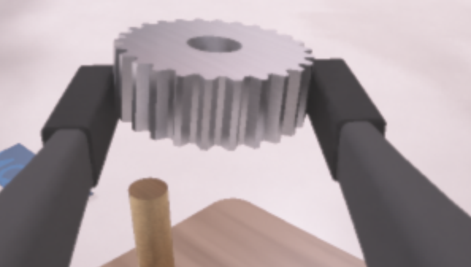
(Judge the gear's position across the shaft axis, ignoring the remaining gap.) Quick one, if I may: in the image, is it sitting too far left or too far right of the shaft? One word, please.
right

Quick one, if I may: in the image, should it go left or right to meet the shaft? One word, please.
left

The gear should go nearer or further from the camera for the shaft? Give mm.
Nearer, 4.3 mm.

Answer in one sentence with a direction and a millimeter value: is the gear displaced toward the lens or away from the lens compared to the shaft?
It is displaced 4.3 mm away from the lens.

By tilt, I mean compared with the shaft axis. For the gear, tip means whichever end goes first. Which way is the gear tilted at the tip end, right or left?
Left

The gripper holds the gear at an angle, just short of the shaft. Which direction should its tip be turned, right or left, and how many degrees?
Right, 6 degrees
